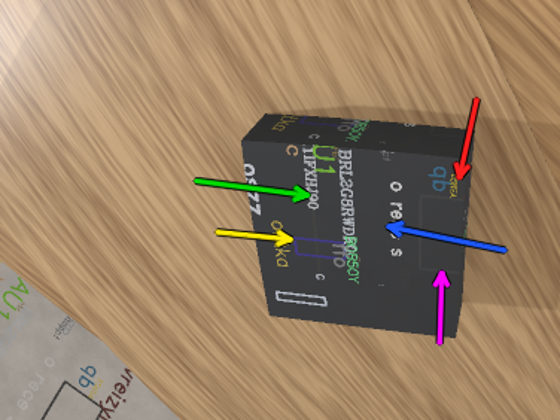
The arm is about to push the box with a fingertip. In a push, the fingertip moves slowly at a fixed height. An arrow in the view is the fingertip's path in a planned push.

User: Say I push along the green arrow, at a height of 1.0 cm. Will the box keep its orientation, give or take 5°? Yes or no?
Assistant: No

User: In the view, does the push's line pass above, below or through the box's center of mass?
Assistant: Above it

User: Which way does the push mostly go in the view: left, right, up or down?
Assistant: right
